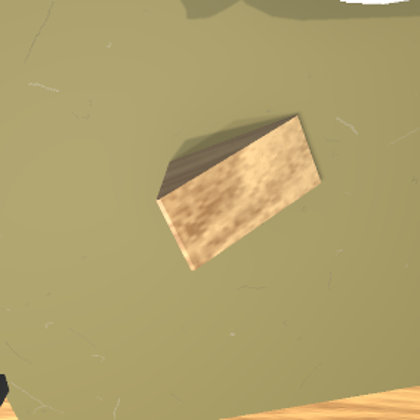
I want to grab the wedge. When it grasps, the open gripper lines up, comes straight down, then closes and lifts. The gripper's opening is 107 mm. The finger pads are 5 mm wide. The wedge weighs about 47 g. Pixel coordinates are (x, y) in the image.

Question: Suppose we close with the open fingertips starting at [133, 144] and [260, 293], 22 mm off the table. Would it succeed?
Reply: Yes
